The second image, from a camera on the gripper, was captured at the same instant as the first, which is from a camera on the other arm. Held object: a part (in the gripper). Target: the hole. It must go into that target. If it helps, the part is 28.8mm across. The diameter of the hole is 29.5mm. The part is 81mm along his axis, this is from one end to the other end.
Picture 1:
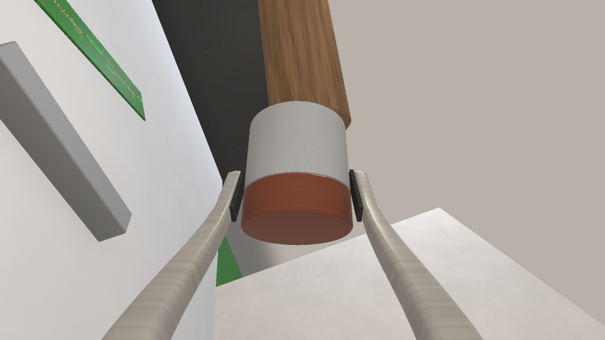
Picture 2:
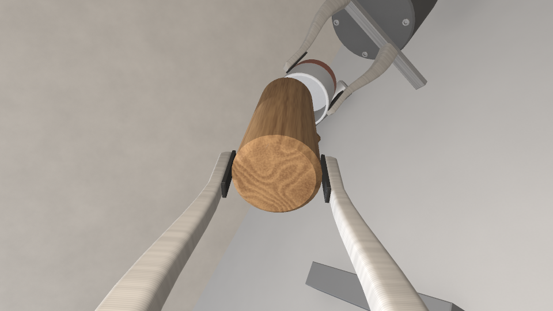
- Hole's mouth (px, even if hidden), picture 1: [297, 131]
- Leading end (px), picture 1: [312, 132]
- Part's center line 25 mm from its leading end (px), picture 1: [303, 73]
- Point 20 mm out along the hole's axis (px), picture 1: [298, 87]
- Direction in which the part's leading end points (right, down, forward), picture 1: [0.13, 0.95, -0.30]
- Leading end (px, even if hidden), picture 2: [286, 102]
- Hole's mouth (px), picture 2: [299, 102]
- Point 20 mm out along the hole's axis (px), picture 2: [290, 115]
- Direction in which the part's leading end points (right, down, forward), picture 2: [0.07, -0.46, 0.89]
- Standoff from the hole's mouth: 2.9 mm
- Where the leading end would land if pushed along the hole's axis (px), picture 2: [287, 100]
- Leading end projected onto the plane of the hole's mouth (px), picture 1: [312, 139]
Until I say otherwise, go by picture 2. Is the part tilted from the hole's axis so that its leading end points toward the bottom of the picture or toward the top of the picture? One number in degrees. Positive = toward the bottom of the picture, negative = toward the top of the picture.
3
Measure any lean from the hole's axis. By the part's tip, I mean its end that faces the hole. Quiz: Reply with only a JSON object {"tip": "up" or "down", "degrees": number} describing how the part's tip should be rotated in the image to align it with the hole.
{"tip": "up", "degrees": 3}
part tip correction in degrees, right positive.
13
